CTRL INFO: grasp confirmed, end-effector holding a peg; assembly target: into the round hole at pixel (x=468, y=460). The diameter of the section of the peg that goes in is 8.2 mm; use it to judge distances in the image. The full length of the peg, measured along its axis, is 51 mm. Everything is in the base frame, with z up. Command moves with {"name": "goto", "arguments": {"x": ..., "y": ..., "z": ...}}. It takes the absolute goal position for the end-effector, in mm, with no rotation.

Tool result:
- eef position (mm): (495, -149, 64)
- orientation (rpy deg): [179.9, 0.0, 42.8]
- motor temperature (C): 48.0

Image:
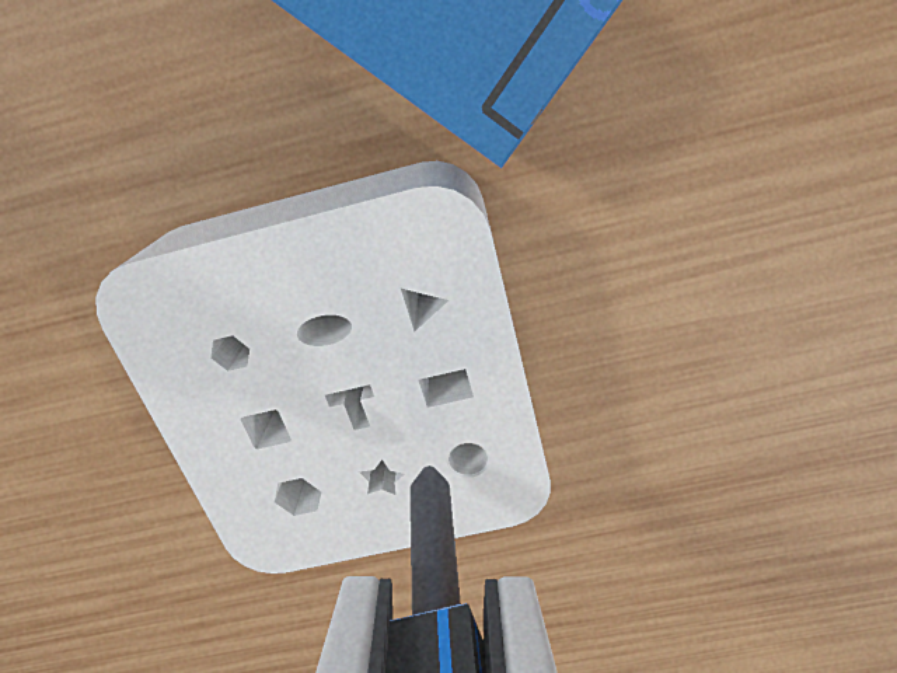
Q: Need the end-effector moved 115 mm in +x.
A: {"name": "goto", "arguments": {"x": 610, "y": -149, "z": 64}}
